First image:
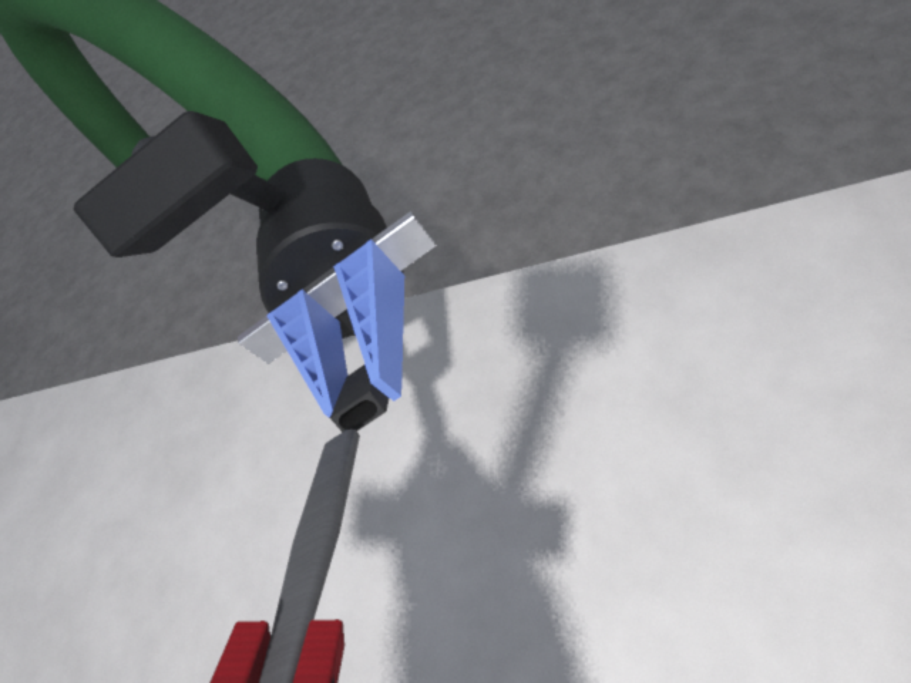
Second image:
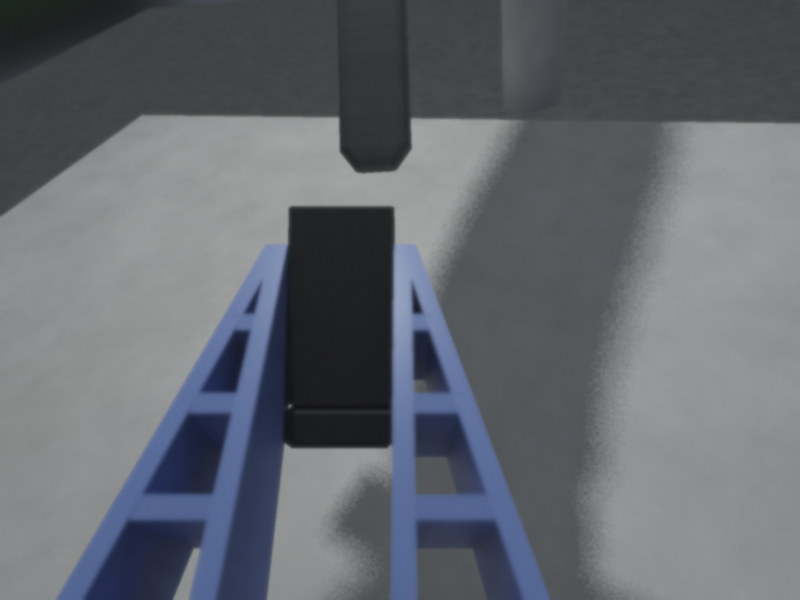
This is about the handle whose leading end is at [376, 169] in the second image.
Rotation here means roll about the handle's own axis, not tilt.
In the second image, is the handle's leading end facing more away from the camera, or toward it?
toward
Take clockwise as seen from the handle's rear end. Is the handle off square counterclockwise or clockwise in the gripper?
counterclockwise
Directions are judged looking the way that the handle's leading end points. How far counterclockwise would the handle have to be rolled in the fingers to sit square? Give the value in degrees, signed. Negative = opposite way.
-31
